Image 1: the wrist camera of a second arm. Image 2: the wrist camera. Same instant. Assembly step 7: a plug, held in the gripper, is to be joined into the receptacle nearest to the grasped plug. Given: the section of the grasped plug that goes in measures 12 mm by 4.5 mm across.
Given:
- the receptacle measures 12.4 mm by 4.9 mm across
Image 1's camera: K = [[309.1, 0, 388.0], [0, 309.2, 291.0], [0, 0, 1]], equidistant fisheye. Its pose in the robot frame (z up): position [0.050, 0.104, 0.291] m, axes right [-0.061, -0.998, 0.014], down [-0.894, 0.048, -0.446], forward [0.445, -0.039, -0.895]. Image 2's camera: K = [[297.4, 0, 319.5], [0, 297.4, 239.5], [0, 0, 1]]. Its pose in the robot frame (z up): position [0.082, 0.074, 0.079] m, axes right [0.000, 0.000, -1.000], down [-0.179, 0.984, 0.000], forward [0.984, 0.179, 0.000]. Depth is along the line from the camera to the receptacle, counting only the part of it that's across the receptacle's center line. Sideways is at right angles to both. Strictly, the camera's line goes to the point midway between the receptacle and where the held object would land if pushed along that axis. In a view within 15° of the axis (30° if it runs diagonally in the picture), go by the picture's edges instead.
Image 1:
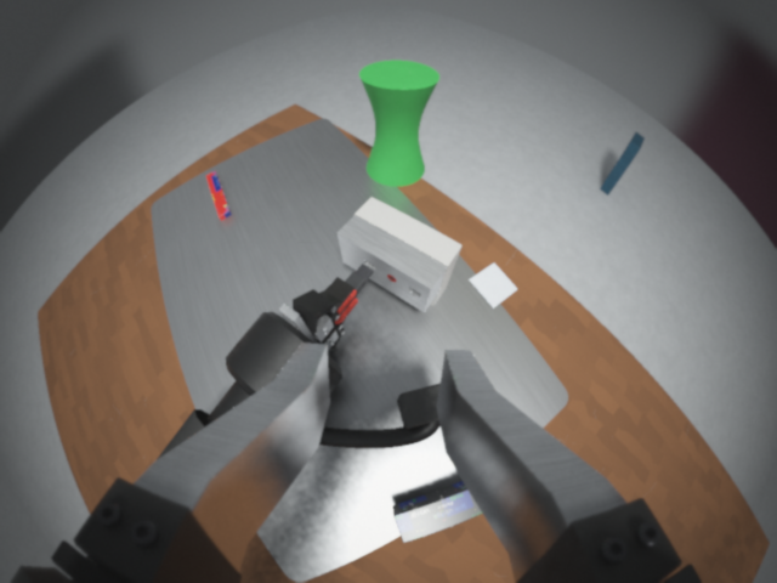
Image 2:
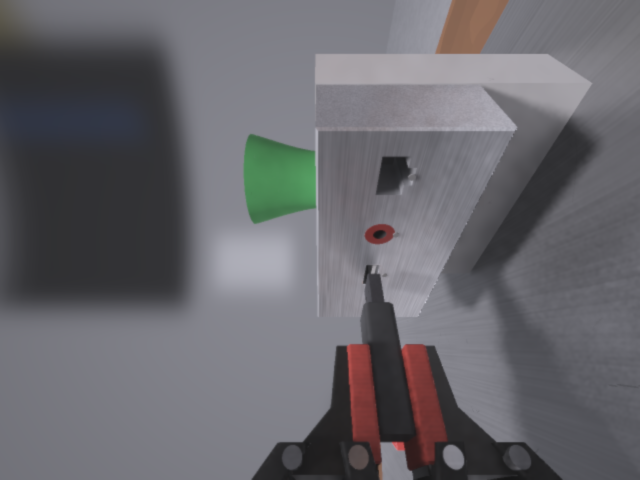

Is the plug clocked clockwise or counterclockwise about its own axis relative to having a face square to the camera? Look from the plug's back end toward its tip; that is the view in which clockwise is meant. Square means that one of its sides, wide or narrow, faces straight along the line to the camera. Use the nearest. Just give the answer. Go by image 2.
Clockwise

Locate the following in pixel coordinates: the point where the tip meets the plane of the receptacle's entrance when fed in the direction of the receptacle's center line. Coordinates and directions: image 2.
(370, 274)

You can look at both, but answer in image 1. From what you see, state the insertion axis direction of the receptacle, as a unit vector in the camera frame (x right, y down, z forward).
[0.57, -0.73, 0.37]

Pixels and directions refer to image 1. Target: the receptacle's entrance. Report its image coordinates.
(370, 265)

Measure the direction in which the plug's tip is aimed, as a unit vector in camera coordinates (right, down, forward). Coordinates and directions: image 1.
[0.57, -0.73, 0.37]

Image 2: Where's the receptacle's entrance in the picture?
(370, 274)

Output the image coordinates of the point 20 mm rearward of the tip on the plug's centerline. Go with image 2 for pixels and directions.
(378, 333)

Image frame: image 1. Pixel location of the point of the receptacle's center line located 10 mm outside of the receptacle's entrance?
(363, 273)

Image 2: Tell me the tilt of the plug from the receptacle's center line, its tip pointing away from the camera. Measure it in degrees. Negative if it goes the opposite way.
0

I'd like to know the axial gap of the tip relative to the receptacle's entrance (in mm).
3.5

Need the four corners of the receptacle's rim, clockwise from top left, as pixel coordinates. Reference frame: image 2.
(366, 265), (379, 265), (374, 283), (362, 283)

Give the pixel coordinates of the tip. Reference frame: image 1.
(367, 268)

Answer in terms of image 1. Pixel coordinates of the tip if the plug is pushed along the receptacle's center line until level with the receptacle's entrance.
(370, 265)

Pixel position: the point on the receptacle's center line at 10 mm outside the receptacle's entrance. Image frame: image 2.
(373, 297)

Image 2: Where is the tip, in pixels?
(371, 282)

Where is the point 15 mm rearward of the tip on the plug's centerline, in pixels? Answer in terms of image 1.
(357, 280)

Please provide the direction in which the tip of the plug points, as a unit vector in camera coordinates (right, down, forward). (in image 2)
[0.00, -0.75, 0.66]
